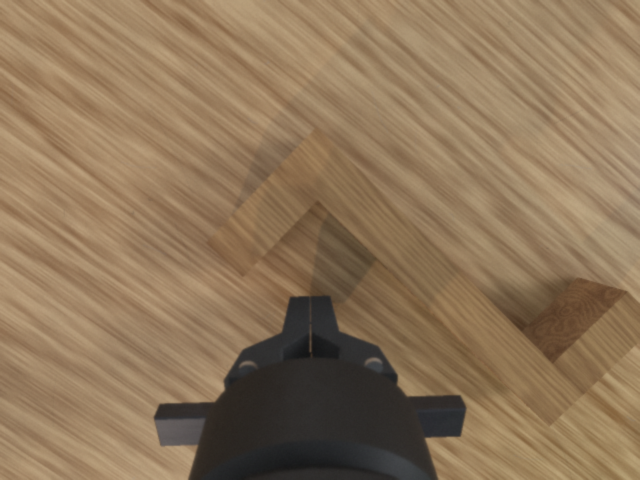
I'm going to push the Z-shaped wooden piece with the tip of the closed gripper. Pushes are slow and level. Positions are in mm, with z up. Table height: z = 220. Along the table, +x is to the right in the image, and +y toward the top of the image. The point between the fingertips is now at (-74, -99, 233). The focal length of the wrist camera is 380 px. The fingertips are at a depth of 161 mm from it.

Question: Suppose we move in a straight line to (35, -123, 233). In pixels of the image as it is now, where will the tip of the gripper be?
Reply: (559, 369)

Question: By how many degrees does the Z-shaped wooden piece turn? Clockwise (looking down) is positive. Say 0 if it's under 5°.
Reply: -15

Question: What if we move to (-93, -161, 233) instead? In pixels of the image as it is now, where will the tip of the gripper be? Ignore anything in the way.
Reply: (267, 456)
